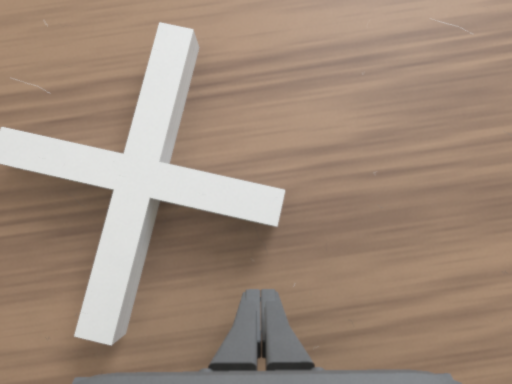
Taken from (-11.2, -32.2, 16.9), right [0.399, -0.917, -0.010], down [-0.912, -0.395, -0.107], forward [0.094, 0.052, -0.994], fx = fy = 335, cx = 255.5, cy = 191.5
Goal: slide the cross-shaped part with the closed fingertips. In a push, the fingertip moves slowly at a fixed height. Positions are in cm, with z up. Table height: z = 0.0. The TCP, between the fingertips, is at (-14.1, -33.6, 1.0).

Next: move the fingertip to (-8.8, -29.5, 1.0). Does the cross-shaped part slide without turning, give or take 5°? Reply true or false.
false

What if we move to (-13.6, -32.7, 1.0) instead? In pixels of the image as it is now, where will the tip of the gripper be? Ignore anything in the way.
(248, 279)

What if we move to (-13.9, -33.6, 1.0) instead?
(262, 293)

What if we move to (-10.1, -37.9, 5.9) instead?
(434, 265)
